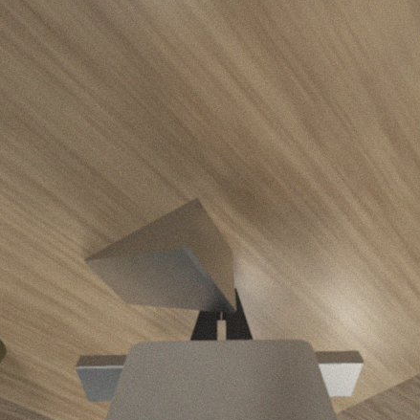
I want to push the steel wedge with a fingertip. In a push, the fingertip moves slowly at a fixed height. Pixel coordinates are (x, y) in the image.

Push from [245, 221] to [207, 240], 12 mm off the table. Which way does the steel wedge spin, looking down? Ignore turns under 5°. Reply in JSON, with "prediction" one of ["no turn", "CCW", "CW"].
{"prediction": "no turn"}
